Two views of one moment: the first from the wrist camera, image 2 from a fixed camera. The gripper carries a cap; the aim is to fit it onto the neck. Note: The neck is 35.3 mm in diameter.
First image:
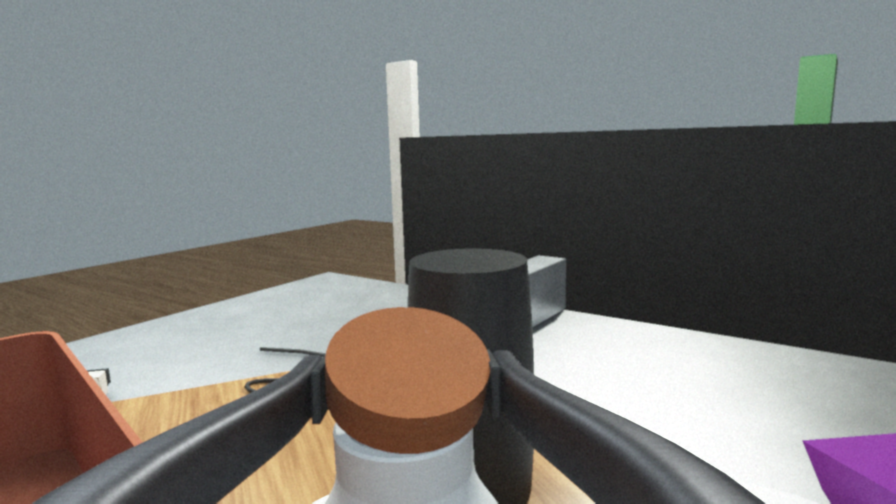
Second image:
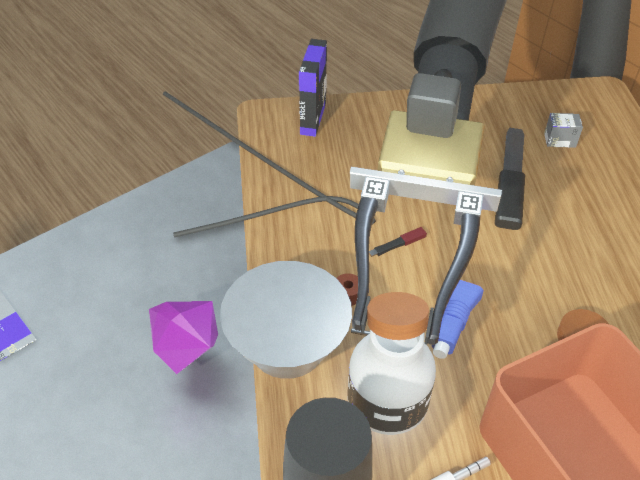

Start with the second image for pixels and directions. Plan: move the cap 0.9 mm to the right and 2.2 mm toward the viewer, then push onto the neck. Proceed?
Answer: No. Swing the cap's back end 5.5° to the right and 19.7° toward the viewer, pivoting on its bottom. Then make that move, and push it straight on.
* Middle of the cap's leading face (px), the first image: [405, 390]
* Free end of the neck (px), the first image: [403, 421]
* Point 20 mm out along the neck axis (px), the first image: [400, 346]
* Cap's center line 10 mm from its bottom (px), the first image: [408, 360]
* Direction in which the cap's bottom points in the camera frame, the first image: [-0.10, 0.86, 0.51]
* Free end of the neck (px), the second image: [397, 334]
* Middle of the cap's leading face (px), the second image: [397, 322]
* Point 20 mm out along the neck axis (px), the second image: [400, 315]
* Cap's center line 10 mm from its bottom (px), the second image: [398, 309]
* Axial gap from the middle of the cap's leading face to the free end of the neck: 9.2 mm
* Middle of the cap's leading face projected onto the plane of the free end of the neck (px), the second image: [396, 331]
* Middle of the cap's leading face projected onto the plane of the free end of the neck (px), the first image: [407, 425]
